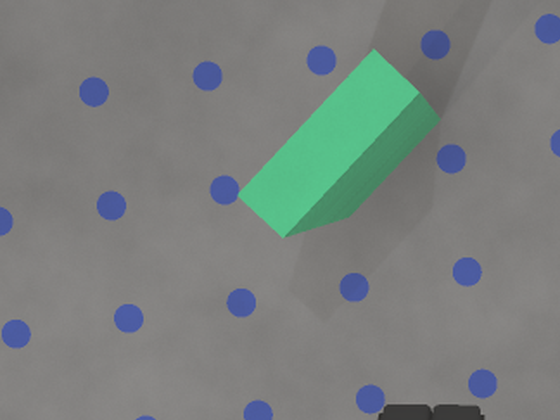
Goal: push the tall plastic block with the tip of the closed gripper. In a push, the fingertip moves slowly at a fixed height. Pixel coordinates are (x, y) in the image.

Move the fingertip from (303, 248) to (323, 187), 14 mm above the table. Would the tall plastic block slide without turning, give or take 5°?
No.
